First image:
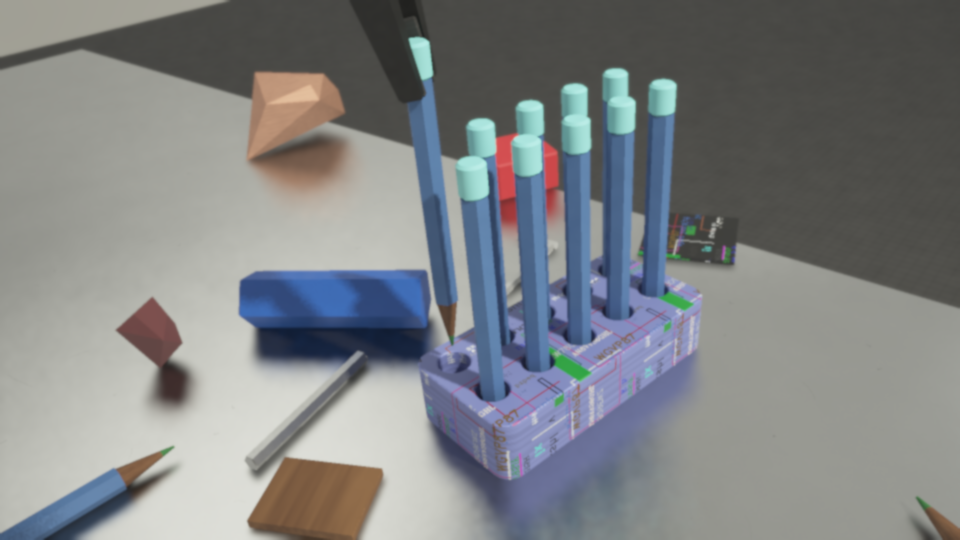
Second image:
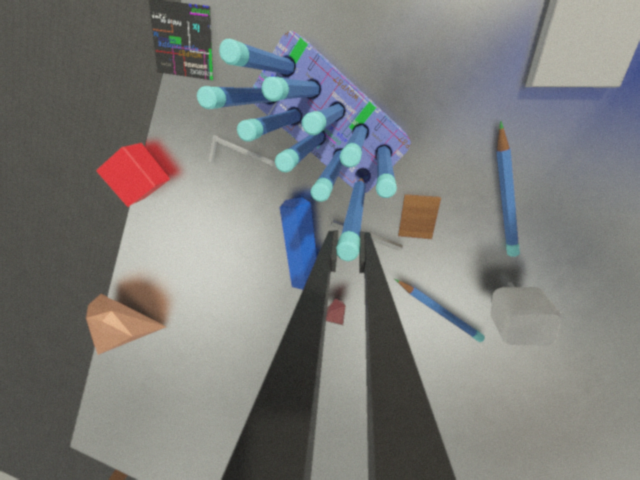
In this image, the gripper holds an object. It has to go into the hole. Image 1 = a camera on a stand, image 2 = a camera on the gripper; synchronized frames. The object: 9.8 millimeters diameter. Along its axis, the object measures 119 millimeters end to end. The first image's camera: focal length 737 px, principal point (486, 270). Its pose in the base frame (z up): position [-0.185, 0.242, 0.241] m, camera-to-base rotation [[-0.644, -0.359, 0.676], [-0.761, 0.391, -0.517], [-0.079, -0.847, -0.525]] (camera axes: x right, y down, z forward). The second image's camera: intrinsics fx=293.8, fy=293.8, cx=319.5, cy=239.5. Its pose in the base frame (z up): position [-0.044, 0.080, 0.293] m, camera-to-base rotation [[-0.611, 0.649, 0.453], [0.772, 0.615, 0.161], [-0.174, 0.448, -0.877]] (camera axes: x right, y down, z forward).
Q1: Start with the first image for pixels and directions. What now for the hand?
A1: It's lined up and straight, so slide it straight in.
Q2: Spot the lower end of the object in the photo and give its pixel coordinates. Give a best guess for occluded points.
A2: (452, 345)
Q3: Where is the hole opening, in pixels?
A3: (454, 361)
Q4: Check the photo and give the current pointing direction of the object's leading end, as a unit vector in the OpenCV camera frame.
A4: [0.08, 0.85, 0.53]
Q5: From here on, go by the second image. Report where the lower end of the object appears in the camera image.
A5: (361, 178)
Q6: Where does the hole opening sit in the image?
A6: (362, 176)
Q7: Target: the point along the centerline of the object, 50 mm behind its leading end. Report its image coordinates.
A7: (357, 199)
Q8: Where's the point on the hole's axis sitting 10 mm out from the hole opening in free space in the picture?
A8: (362, 179)
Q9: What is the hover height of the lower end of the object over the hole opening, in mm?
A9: 7.7 mm
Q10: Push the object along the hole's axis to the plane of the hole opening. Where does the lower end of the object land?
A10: (361, 176)
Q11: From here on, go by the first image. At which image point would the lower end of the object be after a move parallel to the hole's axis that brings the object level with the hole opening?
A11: (454, 360)
